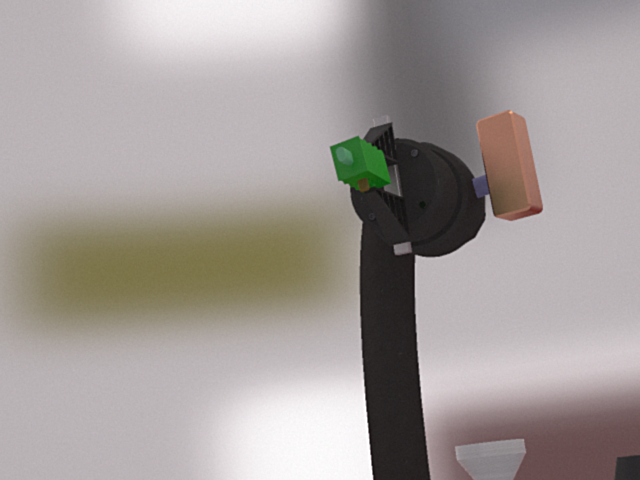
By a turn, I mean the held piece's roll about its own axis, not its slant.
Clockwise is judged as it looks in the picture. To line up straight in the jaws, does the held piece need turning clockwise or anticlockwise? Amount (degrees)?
clockwise, 5.7°
